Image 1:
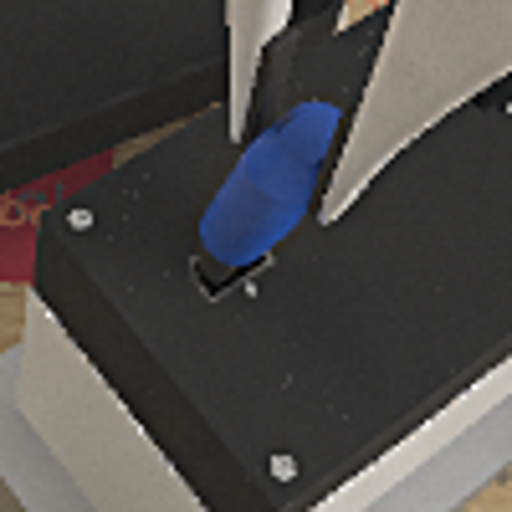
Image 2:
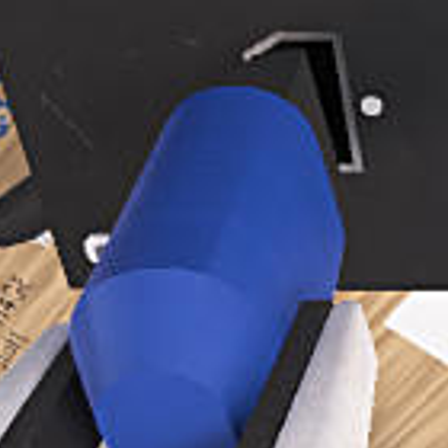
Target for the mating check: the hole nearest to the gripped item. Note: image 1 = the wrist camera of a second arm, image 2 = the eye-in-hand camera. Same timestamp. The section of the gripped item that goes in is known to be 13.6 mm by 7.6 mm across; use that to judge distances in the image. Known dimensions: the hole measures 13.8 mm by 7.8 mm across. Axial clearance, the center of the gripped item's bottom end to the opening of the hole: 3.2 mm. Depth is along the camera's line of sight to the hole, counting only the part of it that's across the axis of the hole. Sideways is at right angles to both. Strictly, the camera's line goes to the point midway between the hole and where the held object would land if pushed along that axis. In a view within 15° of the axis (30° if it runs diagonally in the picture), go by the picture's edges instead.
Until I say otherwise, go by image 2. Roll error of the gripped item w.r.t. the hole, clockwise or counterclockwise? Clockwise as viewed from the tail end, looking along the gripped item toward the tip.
Counterclockwise

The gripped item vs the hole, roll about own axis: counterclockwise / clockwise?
Counterclockwise

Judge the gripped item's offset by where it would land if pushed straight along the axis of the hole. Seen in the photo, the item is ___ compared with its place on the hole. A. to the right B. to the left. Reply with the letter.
B

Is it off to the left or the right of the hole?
left

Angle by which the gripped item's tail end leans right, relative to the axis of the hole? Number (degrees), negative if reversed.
7

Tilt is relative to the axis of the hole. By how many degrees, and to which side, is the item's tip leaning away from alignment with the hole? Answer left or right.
7 degrees, left
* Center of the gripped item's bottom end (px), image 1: [227, 250]
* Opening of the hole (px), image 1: [227, 263]
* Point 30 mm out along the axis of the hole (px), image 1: [256, 182]
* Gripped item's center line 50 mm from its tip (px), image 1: [311, 137]
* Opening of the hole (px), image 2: [303, 103]
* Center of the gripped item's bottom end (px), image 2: [282, 116]
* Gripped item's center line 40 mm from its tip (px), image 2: [207, 349]
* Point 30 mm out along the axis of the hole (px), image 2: [198, 260]
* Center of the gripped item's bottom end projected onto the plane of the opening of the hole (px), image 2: [292, 102]
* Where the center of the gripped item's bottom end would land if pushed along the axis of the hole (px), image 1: [224, 258]

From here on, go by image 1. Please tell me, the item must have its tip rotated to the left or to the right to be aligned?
To the right.
